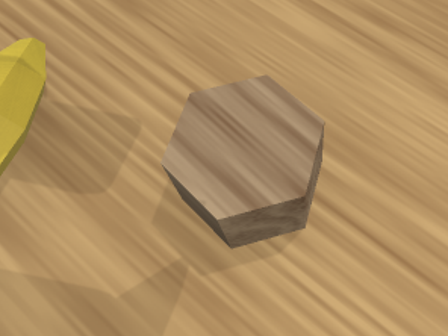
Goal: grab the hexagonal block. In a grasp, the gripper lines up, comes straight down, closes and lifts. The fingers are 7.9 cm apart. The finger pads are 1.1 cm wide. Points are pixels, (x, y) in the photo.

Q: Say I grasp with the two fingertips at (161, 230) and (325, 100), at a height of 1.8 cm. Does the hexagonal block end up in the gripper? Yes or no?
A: Yes
